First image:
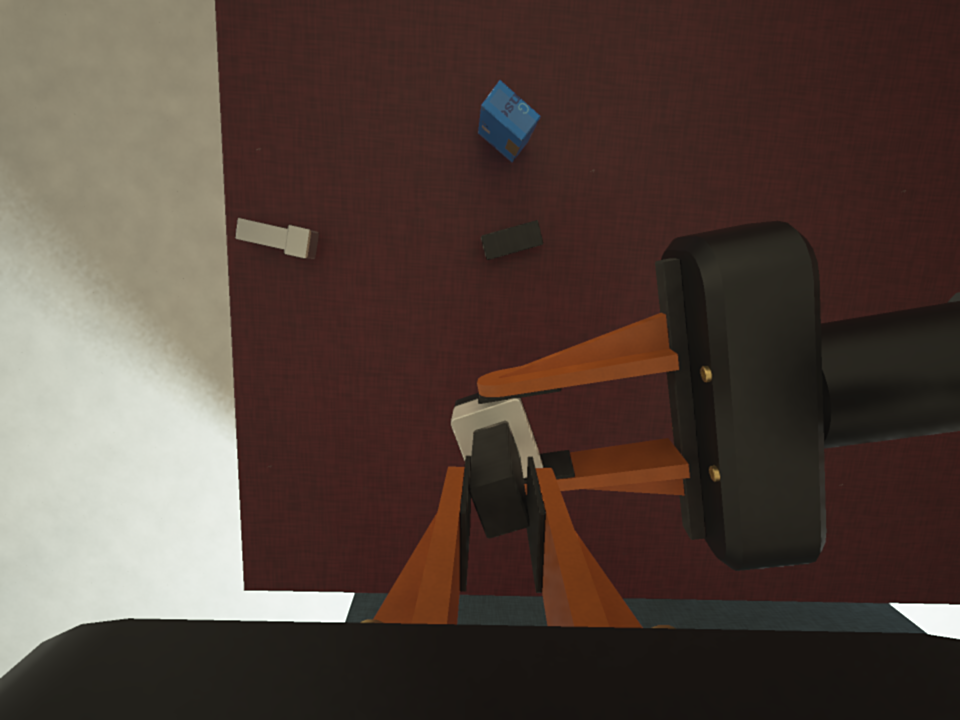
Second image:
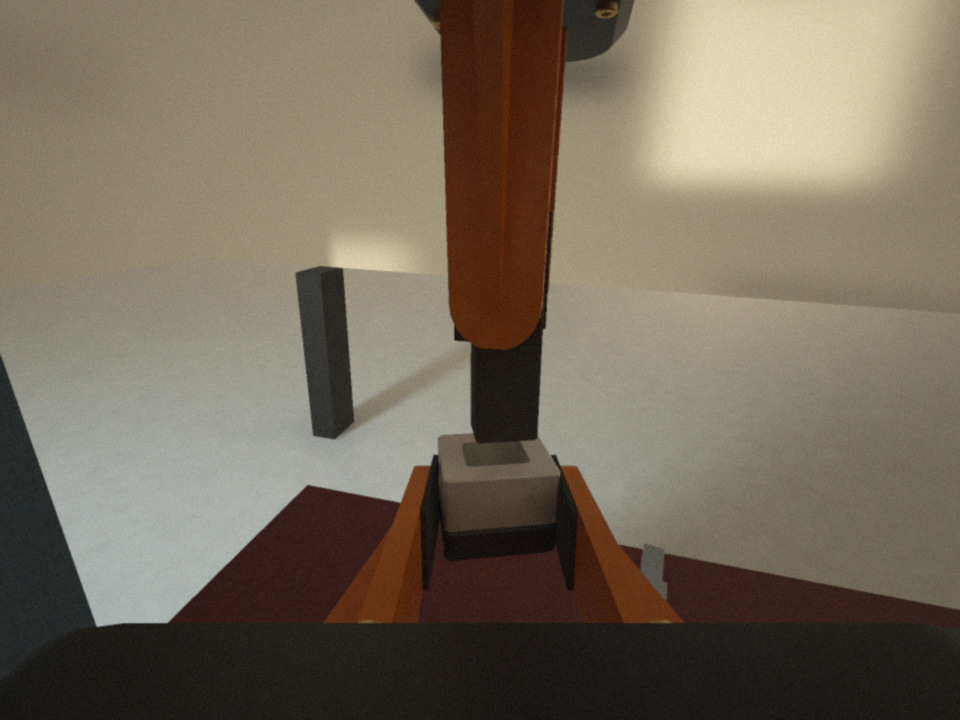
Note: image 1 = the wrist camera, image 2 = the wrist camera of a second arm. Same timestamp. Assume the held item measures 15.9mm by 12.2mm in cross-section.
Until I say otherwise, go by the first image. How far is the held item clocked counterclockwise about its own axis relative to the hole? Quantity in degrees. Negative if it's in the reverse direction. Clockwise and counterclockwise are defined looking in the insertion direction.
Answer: 0
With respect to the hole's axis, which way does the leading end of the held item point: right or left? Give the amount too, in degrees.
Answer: 0°
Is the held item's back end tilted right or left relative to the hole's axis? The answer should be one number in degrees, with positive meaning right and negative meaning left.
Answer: 0
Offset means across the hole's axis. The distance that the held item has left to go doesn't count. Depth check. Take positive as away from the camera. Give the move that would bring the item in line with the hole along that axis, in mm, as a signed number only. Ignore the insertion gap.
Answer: +2.1
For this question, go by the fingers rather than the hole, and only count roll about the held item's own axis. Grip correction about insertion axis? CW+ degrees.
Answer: +20°
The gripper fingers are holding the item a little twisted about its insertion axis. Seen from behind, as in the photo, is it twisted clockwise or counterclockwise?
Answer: Counterclockwise
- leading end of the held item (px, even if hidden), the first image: (497,448)
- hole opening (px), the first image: (497,446)
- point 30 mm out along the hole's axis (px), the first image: (499,488)
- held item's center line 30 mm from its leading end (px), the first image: (499,492)
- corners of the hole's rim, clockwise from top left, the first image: (472,431), (507,419), (522,462), (487,473)
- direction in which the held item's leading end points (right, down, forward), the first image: [0.02, -0.22, 0.98]
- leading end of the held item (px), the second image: (502,432)
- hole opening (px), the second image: (494,452)
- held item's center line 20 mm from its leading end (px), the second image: (504,359)
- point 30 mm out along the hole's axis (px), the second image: (496,343)
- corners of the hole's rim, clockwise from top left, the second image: (460,443), (519,439), (531,462), (466,467)
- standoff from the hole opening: 6.0 mm
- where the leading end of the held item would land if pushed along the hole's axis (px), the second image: (502,453)
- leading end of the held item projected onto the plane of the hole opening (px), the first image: (496,441)
